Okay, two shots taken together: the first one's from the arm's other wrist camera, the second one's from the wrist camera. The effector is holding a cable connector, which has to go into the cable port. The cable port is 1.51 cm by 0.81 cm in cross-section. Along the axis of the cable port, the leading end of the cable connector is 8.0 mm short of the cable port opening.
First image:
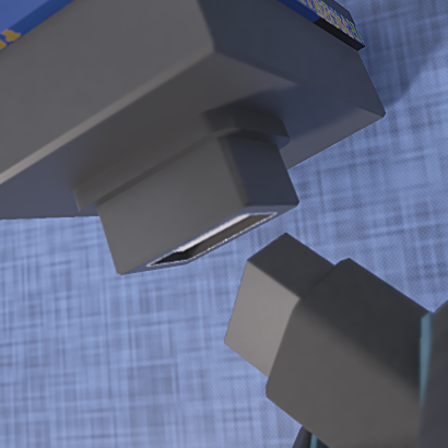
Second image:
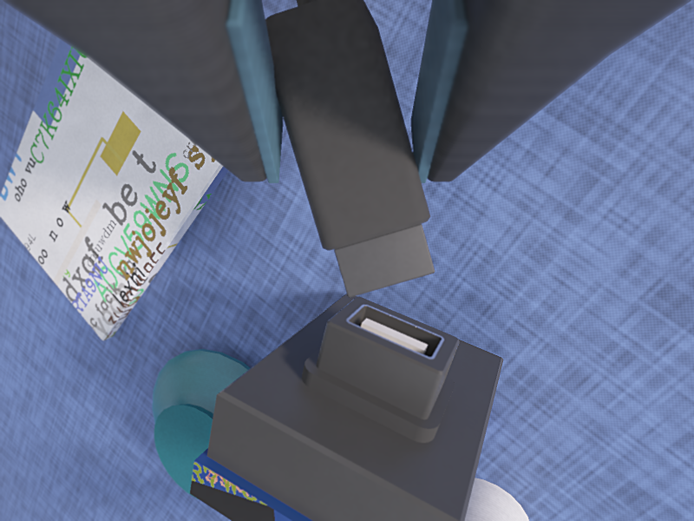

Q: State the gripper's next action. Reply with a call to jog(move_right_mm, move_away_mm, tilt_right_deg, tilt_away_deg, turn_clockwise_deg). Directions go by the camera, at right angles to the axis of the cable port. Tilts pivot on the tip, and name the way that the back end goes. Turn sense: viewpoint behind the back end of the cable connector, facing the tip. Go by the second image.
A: jog(3.3, -0.4, 32, -11, 24)

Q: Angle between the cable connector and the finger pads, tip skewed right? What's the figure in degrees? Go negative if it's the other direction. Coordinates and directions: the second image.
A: 16.5

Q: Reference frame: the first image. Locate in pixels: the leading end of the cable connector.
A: (253, 286)

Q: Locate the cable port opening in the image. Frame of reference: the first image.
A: (213, 238)

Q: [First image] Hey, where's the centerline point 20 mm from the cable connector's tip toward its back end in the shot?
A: (384, 381)

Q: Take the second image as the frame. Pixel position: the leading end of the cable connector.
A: (390, 282)

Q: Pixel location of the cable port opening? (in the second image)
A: (395, 329)

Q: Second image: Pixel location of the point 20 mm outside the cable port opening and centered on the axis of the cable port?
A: (430, 221)

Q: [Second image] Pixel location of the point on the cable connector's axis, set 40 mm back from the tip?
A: (321, 44)

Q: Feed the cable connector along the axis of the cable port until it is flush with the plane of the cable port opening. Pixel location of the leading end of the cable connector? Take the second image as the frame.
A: (377, 323)

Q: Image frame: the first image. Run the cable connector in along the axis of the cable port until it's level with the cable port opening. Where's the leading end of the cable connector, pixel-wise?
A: (232, 228)
